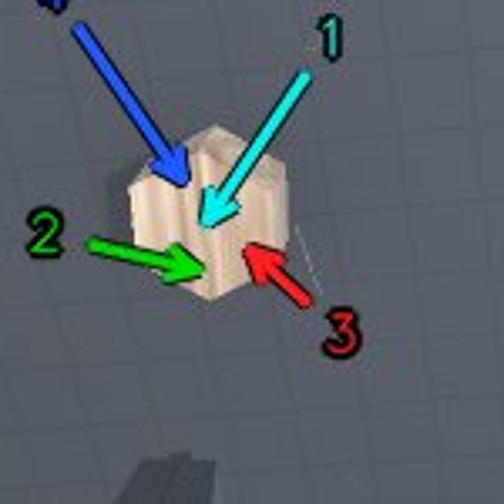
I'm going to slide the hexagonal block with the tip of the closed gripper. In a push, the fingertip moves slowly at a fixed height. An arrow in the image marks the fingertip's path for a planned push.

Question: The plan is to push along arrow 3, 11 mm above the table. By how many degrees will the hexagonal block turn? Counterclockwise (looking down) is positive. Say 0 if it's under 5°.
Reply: 0
